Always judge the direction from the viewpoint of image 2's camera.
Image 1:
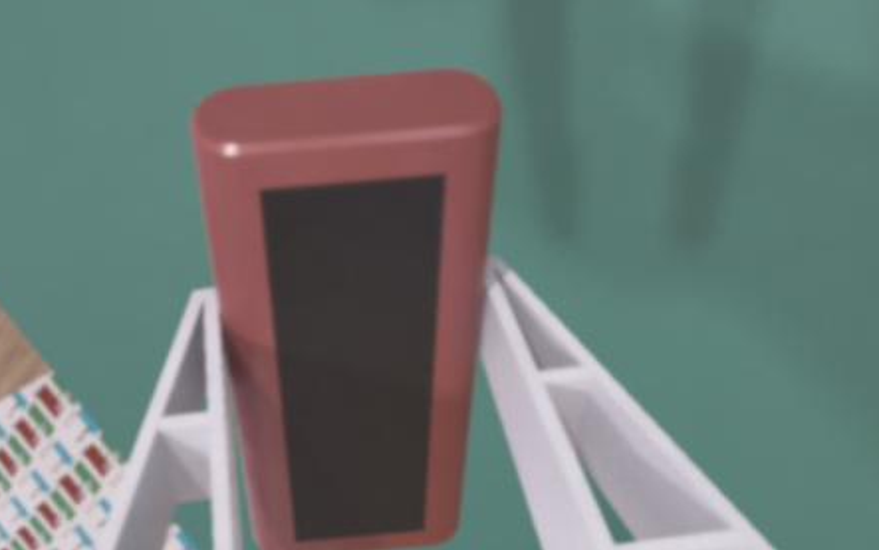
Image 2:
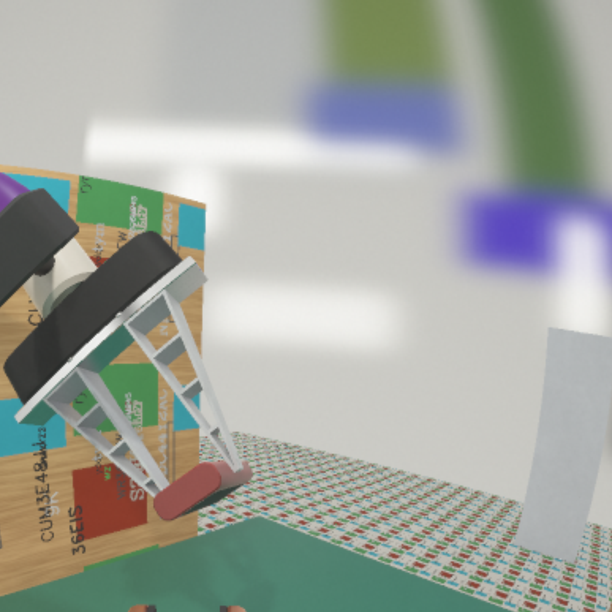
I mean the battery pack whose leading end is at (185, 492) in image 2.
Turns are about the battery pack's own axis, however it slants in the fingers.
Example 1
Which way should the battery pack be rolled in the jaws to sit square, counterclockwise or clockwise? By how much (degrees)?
Counterclockwise, 2°
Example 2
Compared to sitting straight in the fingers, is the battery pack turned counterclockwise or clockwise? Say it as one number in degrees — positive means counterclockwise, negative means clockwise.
-2
